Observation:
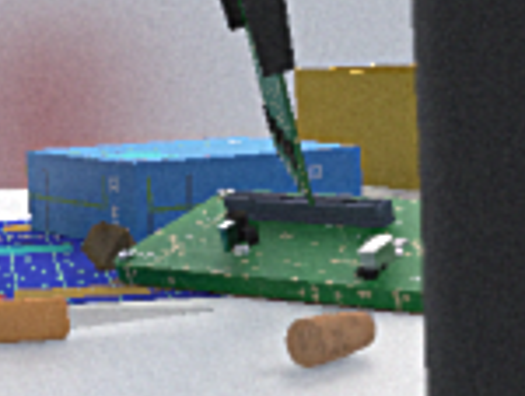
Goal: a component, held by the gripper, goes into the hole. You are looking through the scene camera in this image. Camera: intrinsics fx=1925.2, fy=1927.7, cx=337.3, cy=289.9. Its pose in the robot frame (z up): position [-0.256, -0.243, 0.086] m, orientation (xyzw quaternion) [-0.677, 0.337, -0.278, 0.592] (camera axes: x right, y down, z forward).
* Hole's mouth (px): x=304, y=199
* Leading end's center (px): x=294, y=177
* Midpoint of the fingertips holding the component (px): x=260, y=47
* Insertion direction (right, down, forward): [0.21, 0.90, 0.37]
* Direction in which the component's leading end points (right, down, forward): [0.21, 0.90, 0.37]
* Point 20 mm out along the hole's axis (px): x=290, y=140
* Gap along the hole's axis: 7.7 mm
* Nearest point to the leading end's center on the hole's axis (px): x=299, y=176
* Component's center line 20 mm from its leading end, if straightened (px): x=280, y=118
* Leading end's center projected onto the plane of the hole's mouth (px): x=299, y=199

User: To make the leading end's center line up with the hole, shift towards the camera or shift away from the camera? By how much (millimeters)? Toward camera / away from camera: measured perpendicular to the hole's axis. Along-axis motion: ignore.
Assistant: Unclear from this view: probably between 8.0 mm towards and 7.0 mm away. A closer look or another angle would help.

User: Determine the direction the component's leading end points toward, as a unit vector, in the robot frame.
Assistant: [0.31, 0.00, -0.95]

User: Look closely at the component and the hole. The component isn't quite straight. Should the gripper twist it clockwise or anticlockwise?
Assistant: anticlockwise

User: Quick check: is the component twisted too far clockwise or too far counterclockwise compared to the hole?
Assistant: clockwise

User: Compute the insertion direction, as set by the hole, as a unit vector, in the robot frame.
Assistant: [0.31, 0.00, -0.95]
